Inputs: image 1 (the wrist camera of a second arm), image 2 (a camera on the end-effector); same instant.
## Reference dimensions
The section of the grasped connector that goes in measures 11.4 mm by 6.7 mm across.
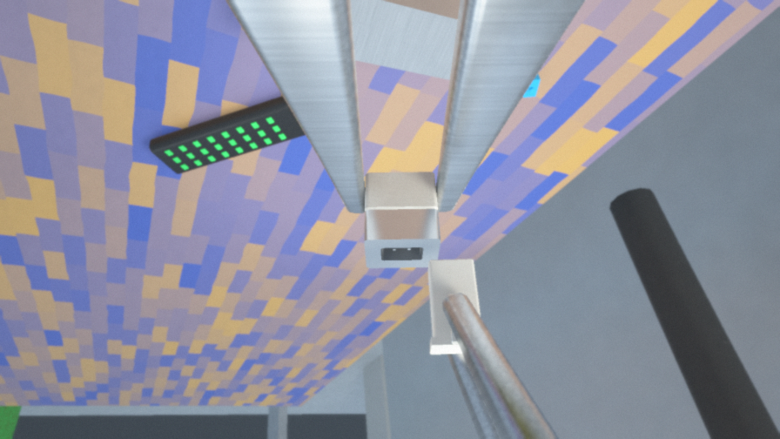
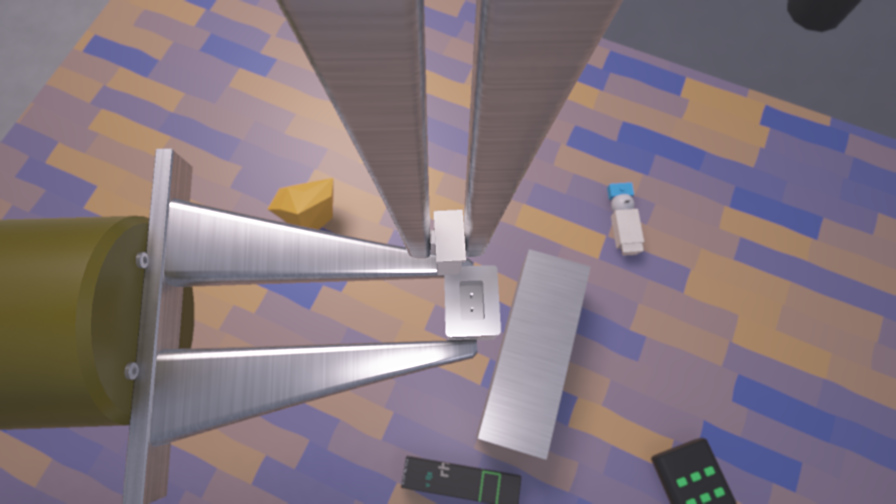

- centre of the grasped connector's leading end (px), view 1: (450, 264)
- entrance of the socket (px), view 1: (402, 254)
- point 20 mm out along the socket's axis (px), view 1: (404, 321)
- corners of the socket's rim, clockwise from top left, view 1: (380, 248), (423, 247), (422, 260), (381, 260)
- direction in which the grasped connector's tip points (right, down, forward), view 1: [-0.02, -0.85, 0.52]
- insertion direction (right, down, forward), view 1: [-0.02, -0.83, 0.56]
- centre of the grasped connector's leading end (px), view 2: (447, 255)
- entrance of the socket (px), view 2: (472, 300)
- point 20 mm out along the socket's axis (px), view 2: (473, 289)
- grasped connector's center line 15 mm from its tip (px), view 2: (448, 242)
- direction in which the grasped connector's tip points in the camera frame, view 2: [-0.03, 0.23, 0.97]
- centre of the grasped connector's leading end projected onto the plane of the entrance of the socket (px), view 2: (447, 260)
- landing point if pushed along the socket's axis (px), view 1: (447, 241)
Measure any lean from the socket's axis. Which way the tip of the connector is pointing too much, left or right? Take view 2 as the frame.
It points too much to the left.
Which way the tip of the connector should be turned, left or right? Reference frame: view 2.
It should be turned to the right.
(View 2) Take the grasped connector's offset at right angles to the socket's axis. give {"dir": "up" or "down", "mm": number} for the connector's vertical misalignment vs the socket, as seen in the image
{"dir": "up", "mm": 12}
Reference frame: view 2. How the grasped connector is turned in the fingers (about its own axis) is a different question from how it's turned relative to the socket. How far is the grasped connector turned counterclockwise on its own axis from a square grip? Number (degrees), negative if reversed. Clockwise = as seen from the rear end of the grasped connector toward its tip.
2
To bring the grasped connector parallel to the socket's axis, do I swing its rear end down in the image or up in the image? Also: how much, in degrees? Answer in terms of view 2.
0 degrees
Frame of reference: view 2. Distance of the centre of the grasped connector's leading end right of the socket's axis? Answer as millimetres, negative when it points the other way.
-7
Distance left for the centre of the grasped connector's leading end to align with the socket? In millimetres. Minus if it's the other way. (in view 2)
-7
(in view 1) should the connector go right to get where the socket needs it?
no
